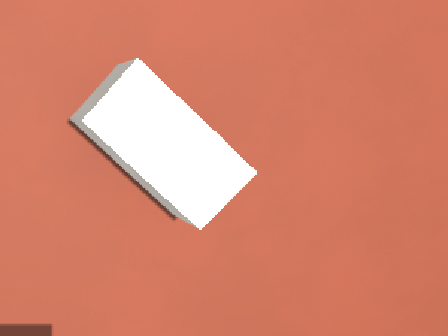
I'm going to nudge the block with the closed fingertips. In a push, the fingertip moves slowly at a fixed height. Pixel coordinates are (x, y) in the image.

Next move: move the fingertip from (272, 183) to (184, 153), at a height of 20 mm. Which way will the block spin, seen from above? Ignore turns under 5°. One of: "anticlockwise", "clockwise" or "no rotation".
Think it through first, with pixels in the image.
In the image, it goes mostly left.
The center of mass is at (157, 144).
The push's line passes through the center of mass.
Pushing left, through the center of mass, slides it with almost no turn.
Answer: no rotation
